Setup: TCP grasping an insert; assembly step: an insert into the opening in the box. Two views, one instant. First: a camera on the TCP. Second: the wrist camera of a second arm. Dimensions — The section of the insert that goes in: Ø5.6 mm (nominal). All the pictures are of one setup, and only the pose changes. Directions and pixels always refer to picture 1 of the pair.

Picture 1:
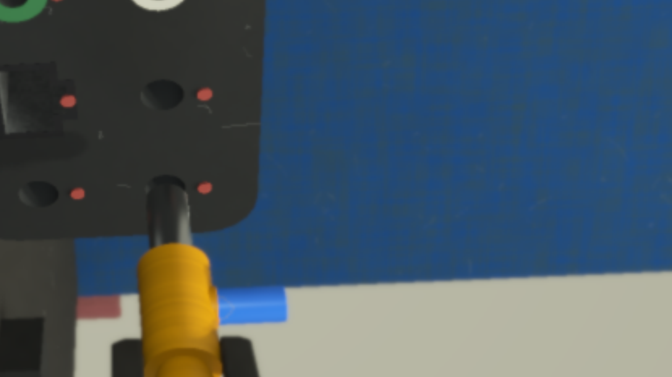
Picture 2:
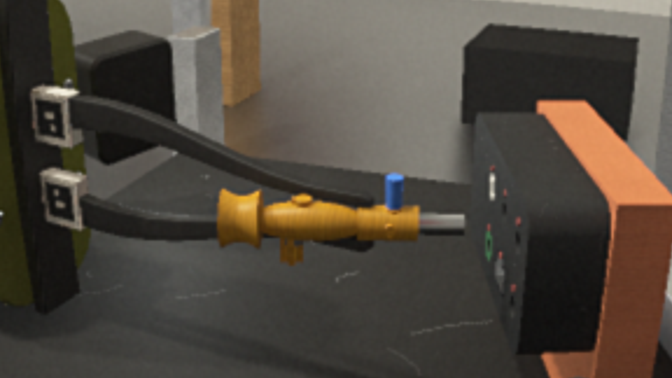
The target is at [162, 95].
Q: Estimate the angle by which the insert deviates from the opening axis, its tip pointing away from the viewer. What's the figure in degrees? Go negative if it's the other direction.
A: 3

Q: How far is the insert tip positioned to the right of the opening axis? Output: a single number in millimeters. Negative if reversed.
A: -0.5

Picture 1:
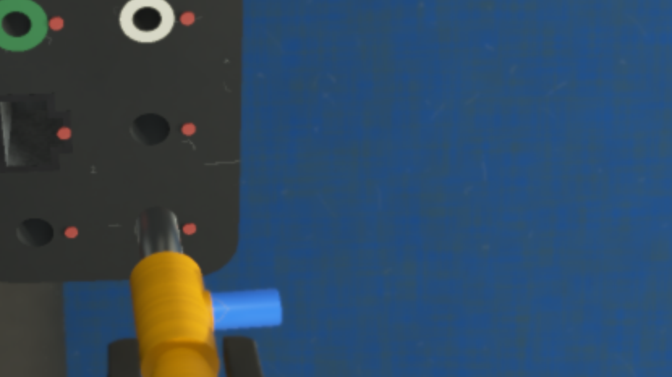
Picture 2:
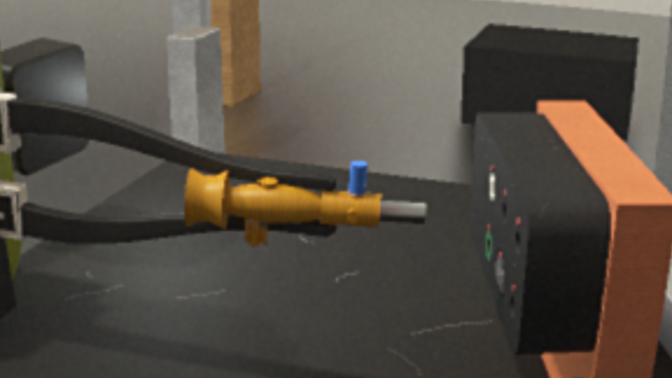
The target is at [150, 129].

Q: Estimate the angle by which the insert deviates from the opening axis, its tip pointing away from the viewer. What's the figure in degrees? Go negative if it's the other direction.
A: 2

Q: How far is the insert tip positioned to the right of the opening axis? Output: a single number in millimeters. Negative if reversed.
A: 0.0

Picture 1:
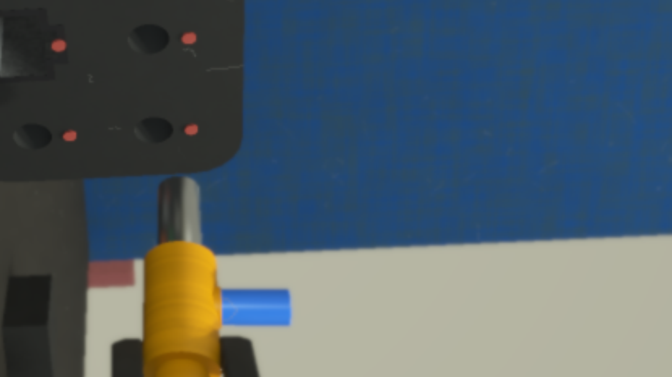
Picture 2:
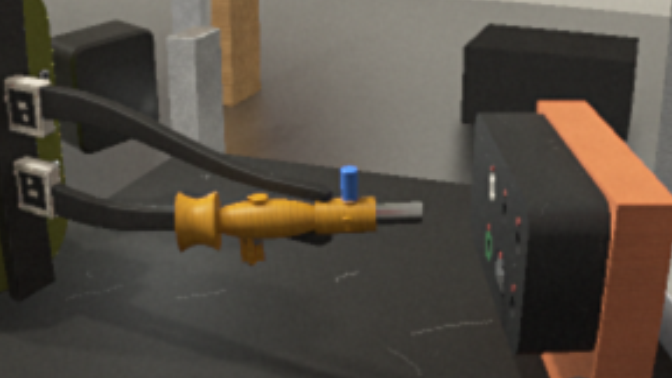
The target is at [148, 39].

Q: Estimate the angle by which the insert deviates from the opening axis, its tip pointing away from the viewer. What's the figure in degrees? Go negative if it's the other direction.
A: 0

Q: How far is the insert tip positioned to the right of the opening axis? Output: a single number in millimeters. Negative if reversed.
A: 2.7

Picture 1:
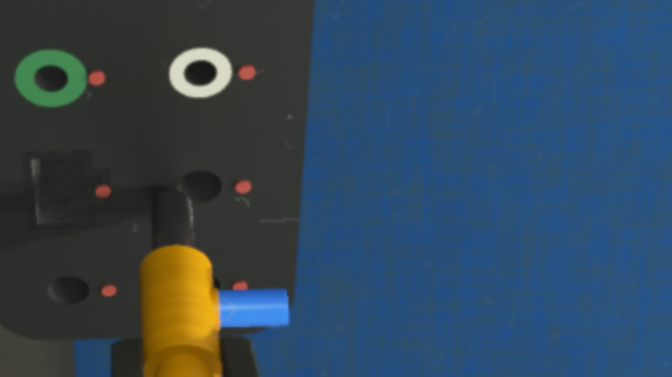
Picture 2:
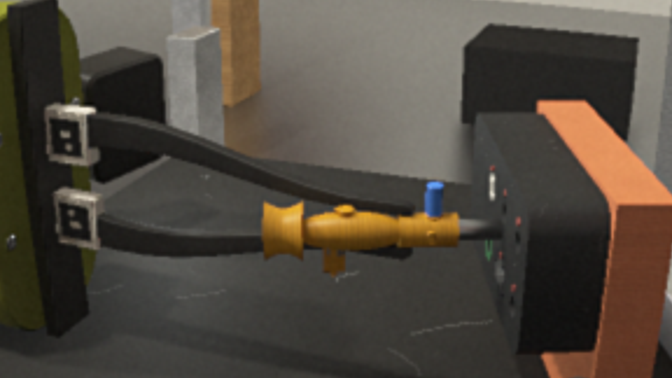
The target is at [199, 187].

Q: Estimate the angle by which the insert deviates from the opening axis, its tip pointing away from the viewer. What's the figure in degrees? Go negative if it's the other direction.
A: 0

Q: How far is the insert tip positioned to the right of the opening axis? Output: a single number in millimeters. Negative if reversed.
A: -4.2

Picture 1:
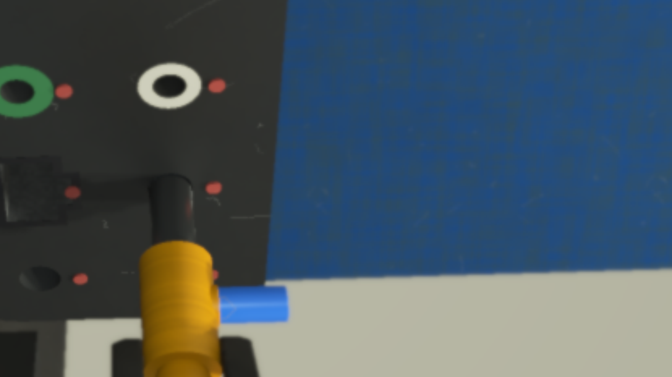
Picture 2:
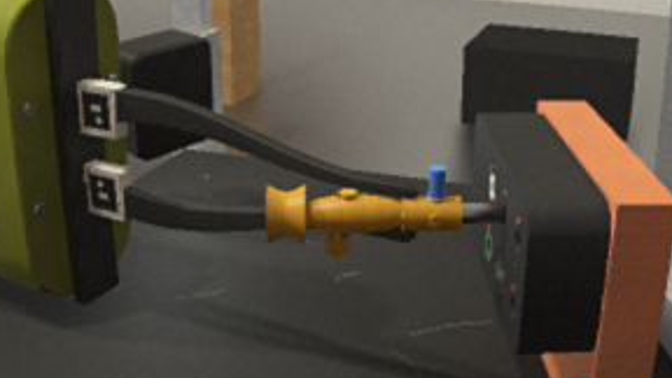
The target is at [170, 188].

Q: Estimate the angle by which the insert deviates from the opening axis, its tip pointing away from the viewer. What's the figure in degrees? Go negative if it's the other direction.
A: 0

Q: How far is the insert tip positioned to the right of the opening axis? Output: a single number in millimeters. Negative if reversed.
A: 0.0

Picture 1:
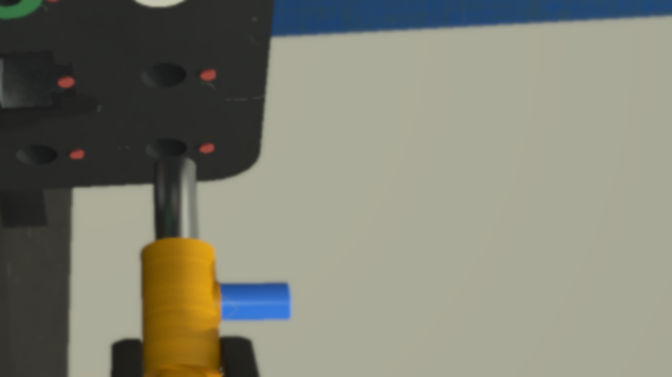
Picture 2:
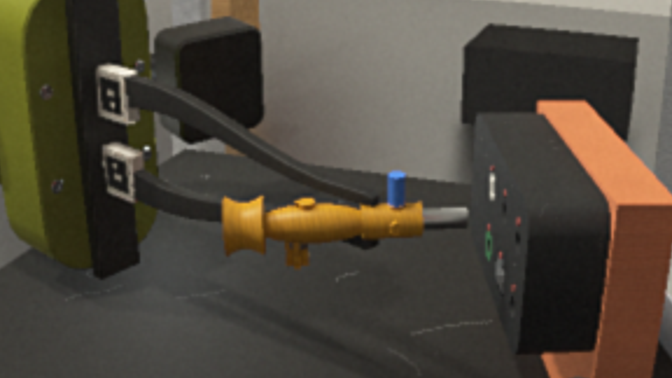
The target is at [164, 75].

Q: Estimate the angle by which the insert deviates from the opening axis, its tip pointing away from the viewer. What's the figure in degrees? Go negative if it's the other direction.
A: -1

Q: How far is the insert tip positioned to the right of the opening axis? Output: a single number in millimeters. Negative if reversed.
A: 0.5
